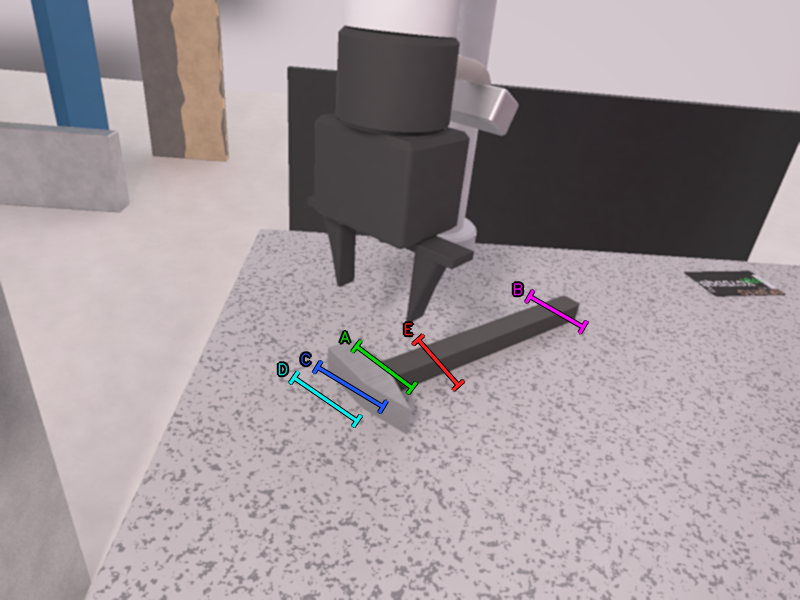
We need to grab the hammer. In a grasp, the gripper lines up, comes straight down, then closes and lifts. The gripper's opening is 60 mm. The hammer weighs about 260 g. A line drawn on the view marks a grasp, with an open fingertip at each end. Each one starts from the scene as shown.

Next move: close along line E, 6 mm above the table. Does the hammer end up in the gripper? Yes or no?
Yes

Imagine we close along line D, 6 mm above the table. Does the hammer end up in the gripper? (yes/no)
no

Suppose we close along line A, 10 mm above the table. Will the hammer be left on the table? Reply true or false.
false
